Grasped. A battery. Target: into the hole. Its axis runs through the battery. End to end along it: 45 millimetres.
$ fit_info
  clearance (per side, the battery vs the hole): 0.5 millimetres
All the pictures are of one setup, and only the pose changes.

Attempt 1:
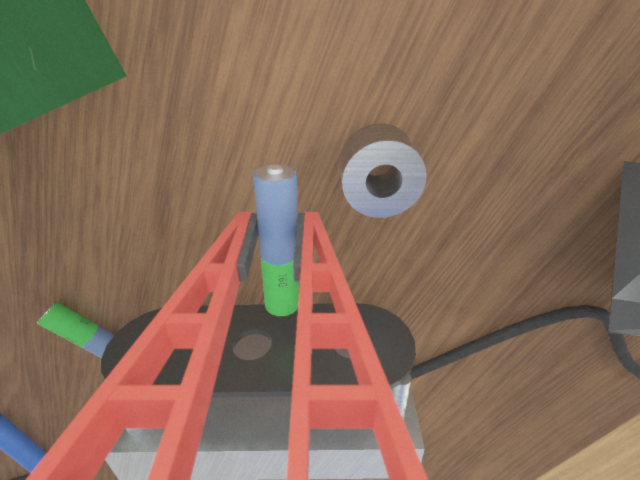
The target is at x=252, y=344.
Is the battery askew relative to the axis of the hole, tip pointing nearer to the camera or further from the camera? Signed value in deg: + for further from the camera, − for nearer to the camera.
1

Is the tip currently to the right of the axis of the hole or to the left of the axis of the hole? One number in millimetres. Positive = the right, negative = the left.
10.6

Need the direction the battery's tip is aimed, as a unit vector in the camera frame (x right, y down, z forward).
[-0.02, 0.82, 0.57]

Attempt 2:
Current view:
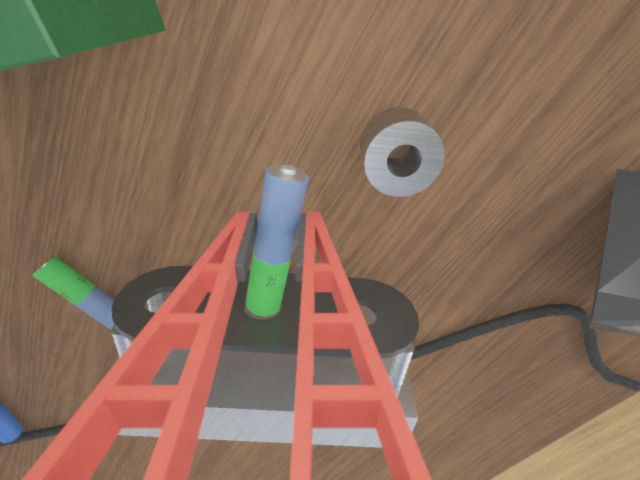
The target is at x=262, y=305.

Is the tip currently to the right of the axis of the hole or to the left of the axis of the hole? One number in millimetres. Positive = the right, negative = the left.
0.0

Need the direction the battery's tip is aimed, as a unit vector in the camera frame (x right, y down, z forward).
[-0.22, 0.82, 0.53]

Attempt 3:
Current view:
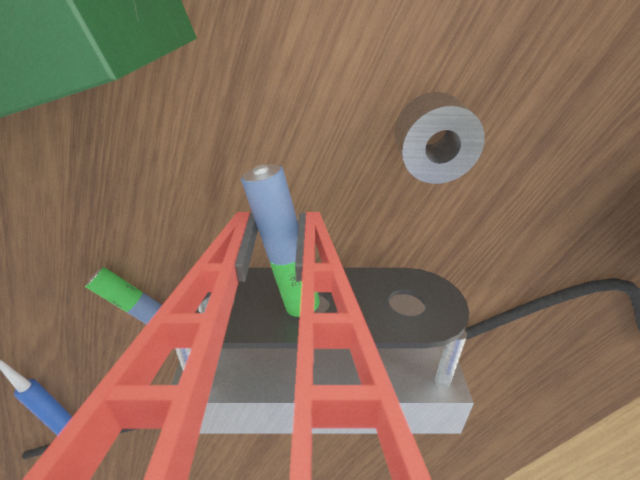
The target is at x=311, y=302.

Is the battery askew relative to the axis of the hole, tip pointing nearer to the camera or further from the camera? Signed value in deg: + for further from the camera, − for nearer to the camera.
-3

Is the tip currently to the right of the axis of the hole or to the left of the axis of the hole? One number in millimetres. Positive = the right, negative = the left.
-2.6

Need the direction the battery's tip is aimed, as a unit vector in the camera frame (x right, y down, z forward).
[0.21, 0.82, 0.53]
